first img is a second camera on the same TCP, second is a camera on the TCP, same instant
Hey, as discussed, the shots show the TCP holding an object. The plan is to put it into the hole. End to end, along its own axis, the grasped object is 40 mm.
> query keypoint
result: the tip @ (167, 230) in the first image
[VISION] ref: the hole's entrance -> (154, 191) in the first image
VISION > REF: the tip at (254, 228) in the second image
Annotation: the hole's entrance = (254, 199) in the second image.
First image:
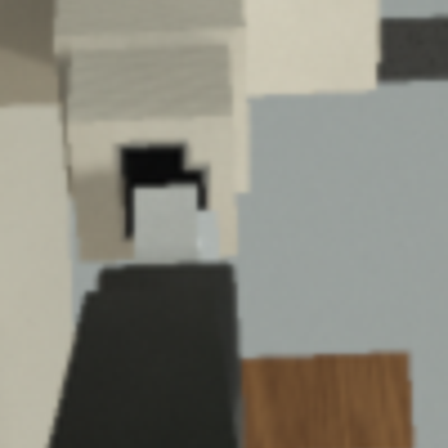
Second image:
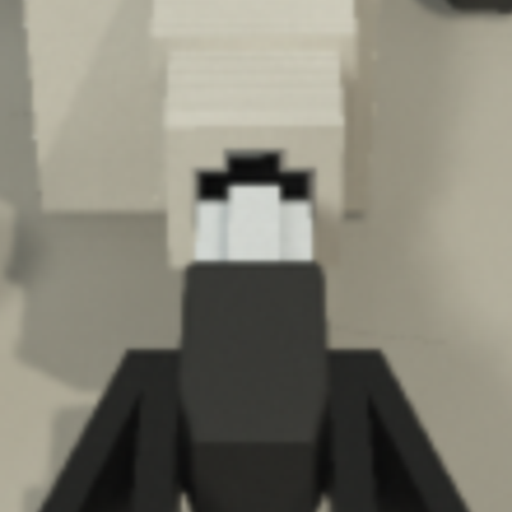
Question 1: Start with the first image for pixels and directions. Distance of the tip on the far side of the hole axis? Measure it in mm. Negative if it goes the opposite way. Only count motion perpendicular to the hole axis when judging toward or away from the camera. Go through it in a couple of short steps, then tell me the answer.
The first image: tip at (167, 230), hole at (154, 191)
The second image: tip at (254, 228), hole at (254, 199)
Let g be the gap along the axis, d the offset away from the first image's camera, and s the offset to the right in the first image
s ≈ 1.5 mm
In the first image it looks 4.2 mm out along the axis: 0.56 g + 0.83 d - 0.01 s = 4.2
In the second image it looks 0.0 mm across the axis (right is positive): 1.0 d + 0.05 s = 0.0
Solving: g = 7.6 mm, d = -0.1 mm
So: -0.1
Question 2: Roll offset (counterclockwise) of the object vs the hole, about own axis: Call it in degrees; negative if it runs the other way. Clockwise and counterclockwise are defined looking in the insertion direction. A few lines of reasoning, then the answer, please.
Across its tip, its midline runs from (127, 231) to (208, 228)
Matched to the hole, that would run from (127, 231) to (208, 228)
So it's rolled about 0°
So: 0
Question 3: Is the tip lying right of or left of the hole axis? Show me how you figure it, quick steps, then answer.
Tip at (167, 230), hole at (154, 191)
Gap along the axis ≈ 7.7 mm
Pushed straight in, it lands at (167, 190)
Its miss has a component of 13.2 px right
Scale that way ≈ 8.85 px/mm
Offset = 13.2 / 8.85 = 1.5 mm
So: Right
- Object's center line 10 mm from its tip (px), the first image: (168, 284)
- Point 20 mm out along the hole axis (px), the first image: (154, 298)
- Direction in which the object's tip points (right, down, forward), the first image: [0.00, -0.61, 0.79]
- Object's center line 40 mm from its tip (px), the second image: (254, 487)
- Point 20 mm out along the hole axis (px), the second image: (255, 310)
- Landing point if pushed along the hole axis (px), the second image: (253, 187)
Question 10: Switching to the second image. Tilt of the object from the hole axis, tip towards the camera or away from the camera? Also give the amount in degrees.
0°
